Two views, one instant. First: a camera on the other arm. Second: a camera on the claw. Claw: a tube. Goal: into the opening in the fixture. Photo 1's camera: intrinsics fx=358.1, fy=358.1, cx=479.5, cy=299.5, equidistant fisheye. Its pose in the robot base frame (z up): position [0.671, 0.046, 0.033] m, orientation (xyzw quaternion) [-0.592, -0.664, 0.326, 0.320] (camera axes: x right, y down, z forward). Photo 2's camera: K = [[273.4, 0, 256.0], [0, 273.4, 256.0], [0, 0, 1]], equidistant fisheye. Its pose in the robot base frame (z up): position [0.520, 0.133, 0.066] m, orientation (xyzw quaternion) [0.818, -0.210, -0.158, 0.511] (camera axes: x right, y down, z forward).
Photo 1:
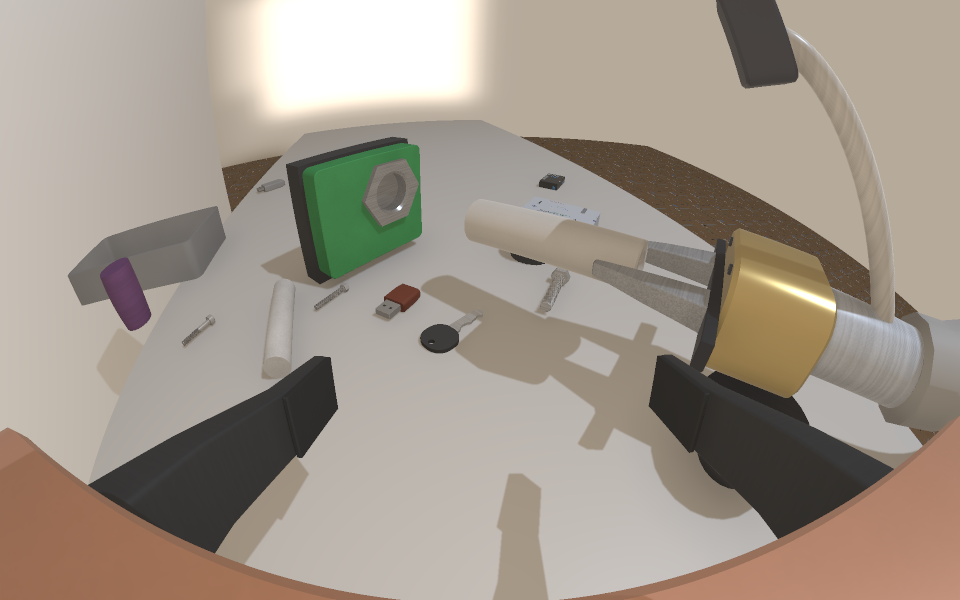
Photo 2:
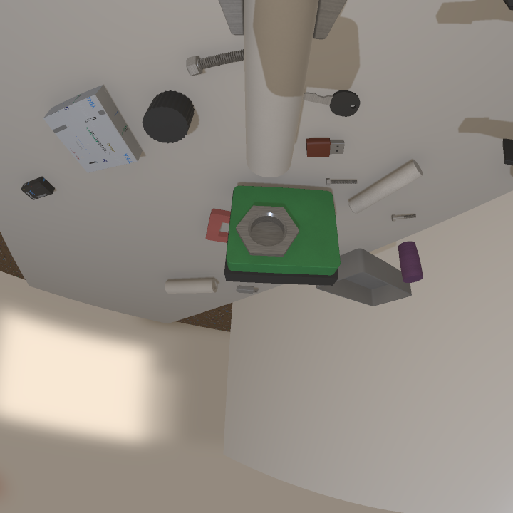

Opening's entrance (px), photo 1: (393, 192)
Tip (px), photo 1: (478, 220)
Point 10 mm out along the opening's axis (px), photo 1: (402, 195)
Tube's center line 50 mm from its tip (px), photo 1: (548, 238)
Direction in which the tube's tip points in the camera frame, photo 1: [-0.80, -0.32, 0.51]
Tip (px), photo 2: (268, 160)
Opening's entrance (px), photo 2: (267, 228)
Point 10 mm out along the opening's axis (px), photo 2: (268, 222)
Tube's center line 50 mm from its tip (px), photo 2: (273, 94)
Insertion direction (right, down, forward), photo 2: [-0.01, 0.43, 0.90]
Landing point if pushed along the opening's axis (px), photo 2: (264, 225)
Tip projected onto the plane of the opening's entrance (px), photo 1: (396, 195)
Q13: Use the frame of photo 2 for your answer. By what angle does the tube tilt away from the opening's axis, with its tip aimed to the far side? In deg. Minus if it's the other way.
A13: 4
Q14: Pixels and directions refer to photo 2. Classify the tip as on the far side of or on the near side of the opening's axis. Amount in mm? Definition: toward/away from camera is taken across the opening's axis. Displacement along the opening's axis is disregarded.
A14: Far side, 3.2 mm
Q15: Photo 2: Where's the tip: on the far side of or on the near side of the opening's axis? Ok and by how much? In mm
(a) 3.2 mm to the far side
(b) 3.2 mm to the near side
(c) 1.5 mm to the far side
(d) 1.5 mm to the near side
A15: a
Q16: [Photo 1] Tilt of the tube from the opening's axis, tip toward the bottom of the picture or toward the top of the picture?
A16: Down
